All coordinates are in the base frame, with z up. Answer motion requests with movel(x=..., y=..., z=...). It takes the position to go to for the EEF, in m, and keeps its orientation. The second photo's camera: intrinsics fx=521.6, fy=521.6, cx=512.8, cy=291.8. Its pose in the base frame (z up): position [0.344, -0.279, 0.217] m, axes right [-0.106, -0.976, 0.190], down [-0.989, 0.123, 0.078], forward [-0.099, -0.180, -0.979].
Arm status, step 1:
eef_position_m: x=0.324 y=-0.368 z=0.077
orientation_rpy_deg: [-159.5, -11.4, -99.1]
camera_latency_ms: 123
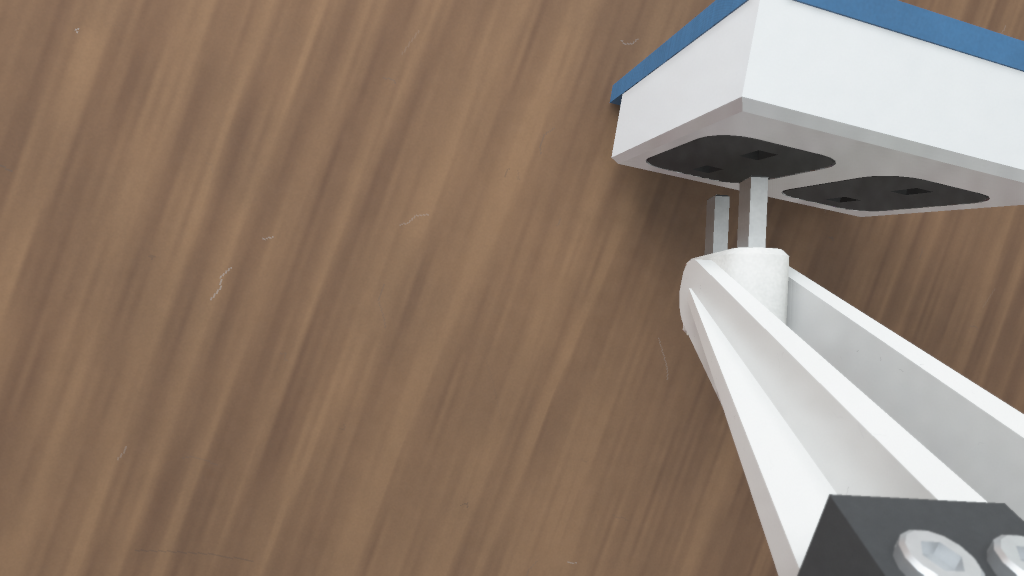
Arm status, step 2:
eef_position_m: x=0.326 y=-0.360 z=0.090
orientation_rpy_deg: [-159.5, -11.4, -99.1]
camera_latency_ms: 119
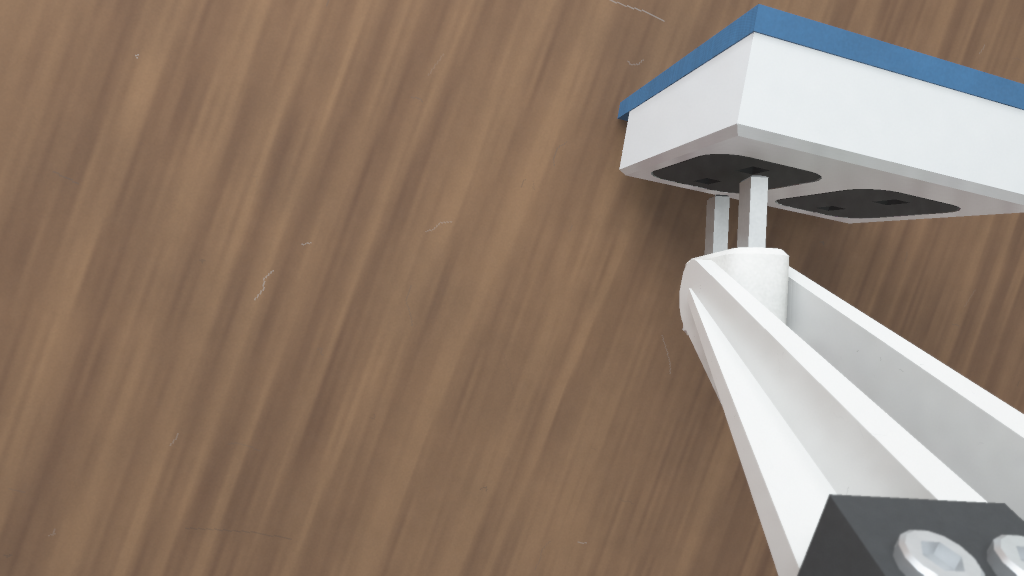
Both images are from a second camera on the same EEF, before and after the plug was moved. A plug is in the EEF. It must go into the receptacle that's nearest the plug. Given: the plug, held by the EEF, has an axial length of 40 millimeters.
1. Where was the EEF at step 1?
x=0.324 y=-0.368 z=0.077
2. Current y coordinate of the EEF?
-0.360
